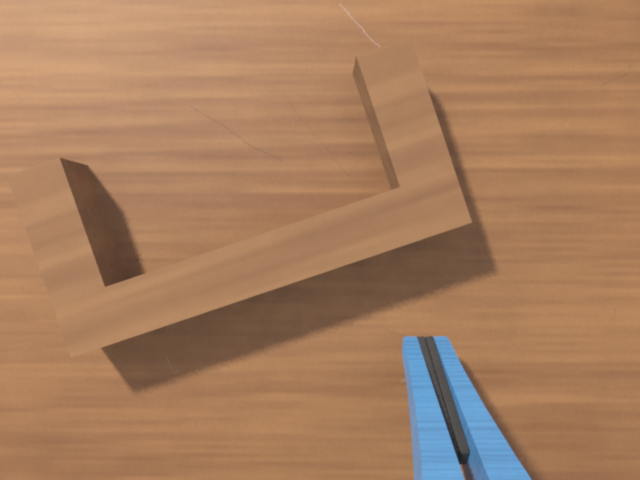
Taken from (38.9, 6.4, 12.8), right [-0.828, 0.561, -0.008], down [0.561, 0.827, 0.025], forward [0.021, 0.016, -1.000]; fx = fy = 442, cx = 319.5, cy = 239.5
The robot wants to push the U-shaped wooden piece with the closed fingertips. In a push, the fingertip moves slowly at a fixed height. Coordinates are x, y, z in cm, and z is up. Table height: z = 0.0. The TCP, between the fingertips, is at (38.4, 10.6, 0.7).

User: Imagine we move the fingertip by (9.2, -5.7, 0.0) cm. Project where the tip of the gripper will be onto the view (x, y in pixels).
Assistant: (31, 356)

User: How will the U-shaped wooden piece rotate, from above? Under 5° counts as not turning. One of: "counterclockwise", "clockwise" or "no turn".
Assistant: no turn
